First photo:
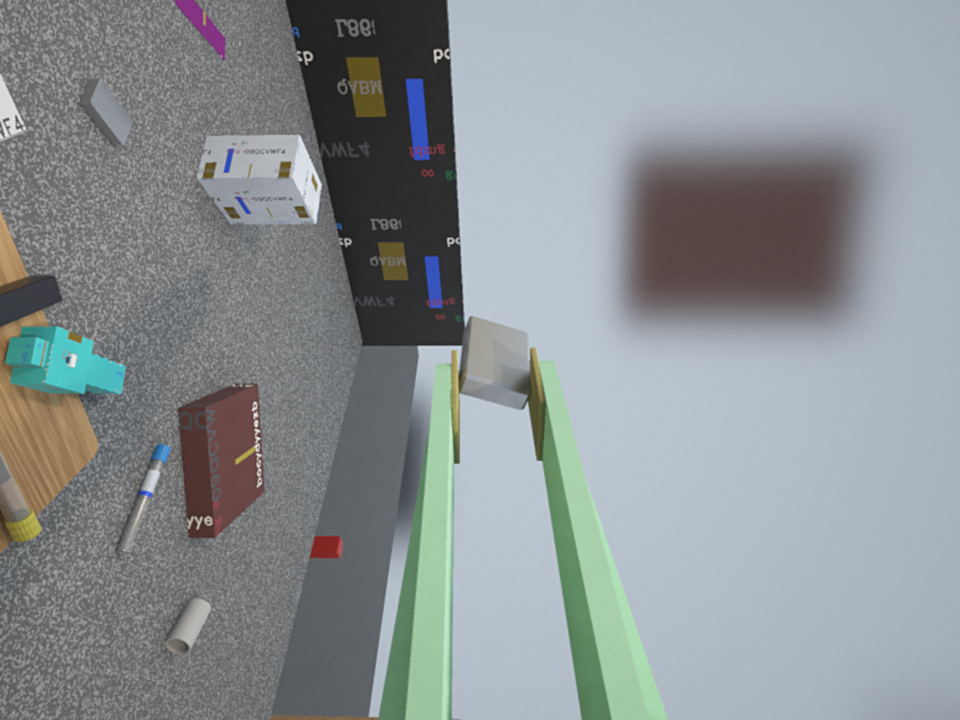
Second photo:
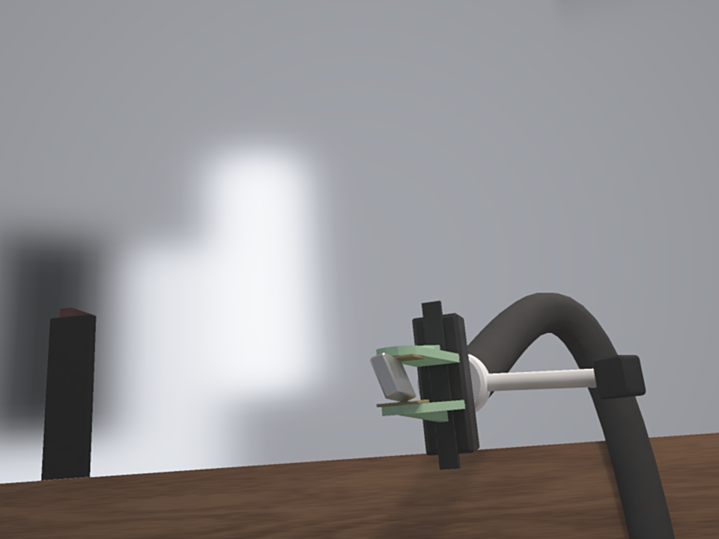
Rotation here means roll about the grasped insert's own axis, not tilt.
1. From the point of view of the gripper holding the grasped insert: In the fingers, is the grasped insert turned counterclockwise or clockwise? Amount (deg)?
19° clockwise

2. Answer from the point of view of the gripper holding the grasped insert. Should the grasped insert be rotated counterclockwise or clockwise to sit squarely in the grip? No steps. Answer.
counterclockwise
